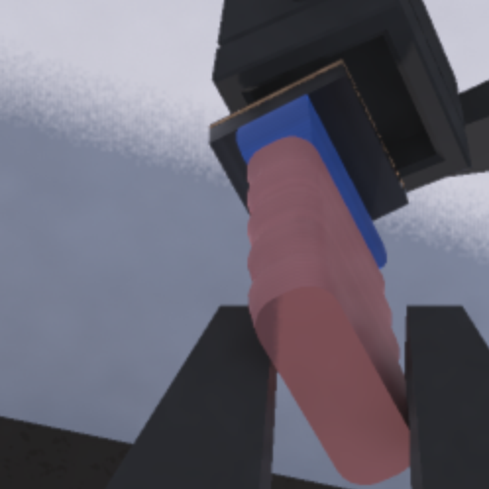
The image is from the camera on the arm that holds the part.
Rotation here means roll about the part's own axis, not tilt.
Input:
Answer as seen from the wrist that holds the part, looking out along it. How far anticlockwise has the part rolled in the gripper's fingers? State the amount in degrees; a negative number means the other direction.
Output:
25.8

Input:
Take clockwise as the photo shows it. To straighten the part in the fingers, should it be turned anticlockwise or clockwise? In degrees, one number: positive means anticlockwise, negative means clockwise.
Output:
-25.8

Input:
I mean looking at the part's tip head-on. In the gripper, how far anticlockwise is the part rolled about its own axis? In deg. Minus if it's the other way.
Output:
-25.8
